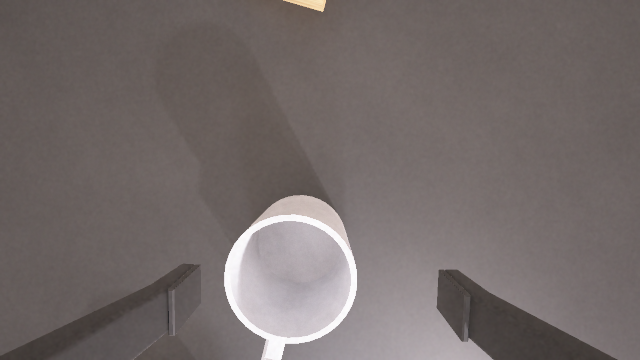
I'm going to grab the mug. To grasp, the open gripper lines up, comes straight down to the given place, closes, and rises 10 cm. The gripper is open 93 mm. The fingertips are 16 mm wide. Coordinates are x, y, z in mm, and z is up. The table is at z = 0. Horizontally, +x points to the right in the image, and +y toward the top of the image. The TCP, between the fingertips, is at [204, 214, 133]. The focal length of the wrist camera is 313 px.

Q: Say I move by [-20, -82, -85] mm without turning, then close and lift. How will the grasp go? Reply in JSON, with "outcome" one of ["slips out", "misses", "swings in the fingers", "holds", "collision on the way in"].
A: {"outcome": "holds"}

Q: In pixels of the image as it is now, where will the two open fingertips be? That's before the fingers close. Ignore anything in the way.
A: [223, 347] and [358, 350]

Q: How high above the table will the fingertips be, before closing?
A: 48 mm
